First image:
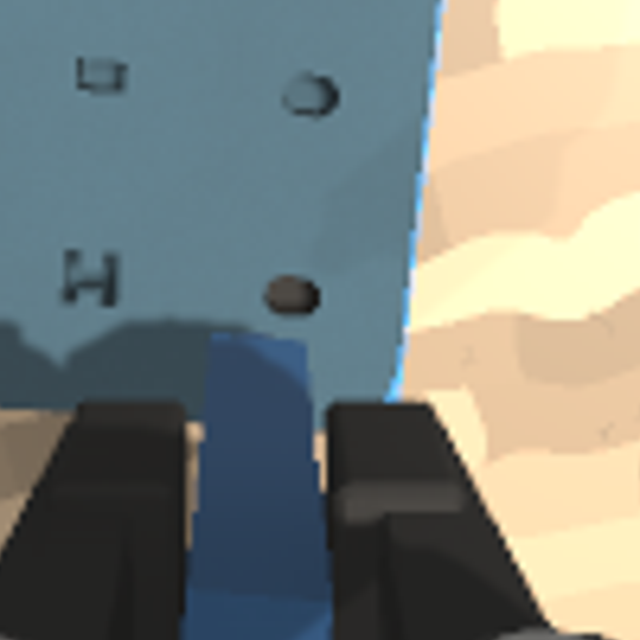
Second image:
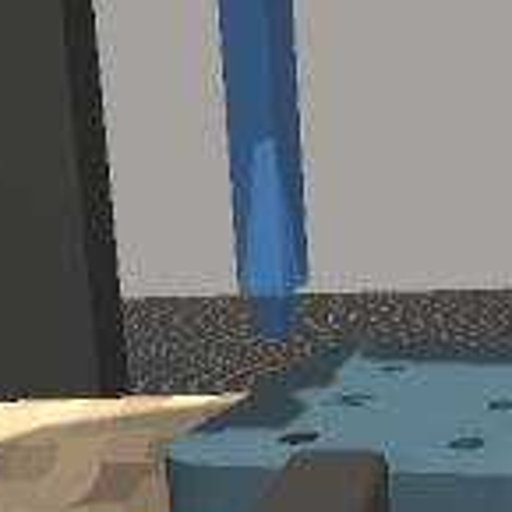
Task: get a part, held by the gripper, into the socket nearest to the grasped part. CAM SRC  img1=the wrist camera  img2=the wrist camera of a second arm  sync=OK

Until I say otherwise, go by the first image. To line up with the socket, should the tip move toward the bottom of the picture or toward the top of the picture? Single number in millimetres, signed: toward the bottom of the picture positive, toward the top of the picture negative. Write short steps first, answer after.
Tip at (255,350), socket at (292,296)
Gap along the axis ≈ 10.8 mm
Pushed straight in, it lands at (255,322)
Its miss has a component of 25.4 px toward the bottom of the picture
Scale that way ≈ 10.26 px/mm
Offset = 25.4 / 10.26 = 2.5 mm
=> -2.5
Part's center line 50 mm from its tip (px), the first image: (255,544)
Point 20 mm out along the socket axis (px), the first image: (296,349)
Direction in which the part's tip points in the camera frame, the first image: [-0.03, -0.33, 0.94]
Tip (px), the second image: (277,334)
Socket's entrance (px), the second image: (298,438)
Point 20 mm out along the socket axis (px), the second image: (287,254)
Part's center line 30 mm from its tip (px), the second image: (259,48)
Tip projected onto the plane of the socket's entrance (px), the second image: (283,430)
